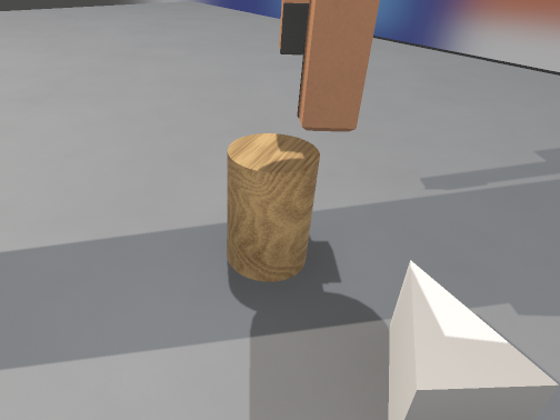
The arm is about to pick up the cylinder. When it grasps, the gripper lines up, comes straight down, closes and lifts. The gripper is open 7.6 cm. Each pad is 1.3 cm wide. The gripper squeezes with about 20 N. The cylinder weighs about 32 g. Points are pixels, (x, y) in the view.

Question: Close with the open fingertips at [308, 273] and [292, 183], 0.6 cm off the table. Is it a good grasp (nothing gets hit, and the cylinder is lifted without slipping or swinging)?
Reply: No.
